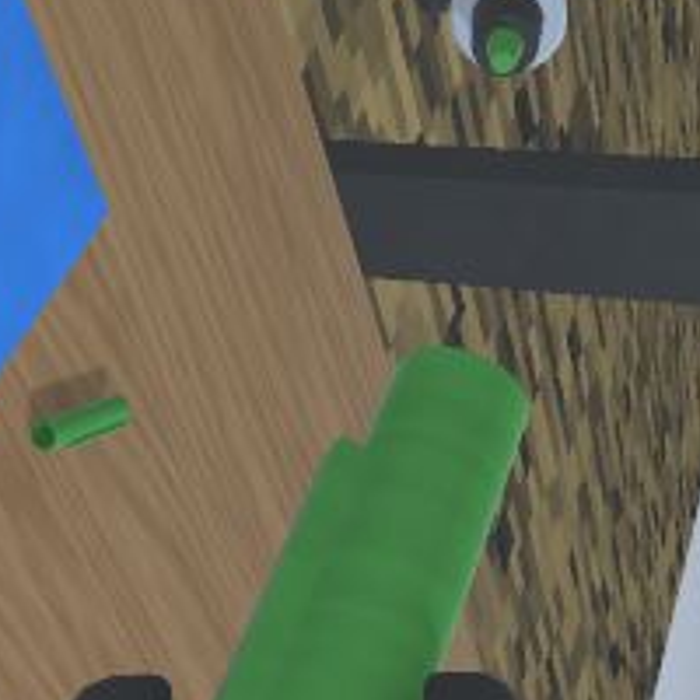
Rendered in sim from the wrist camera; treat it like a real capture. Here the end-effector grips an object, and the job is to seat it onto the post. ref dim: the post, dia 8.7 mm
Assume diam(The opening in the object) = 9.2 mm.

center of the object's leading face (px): (462, 392)
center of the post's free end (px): (502, 63)
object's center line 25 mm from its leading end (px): (358, 659)
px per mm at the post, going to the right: 8.9
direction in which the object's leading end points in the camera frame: [0.30, -0.71, 0.64]
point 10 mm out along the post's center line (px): (498, 101)
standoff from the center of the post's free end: 60.3 mm
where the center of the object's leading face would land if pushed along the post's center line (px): (497, 83)
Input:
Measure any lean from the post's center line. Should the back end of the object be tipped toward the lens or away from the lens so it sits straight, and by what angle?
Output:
Toward the lens, 17°
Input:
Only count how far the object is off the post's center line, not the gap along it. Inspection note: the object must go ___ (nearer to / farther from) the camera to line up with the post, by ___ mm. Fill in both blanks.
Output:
Nearer to, 2.5 mm
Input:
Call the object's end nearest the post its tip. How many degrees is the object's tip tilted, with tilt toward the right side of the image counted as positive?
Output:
12°
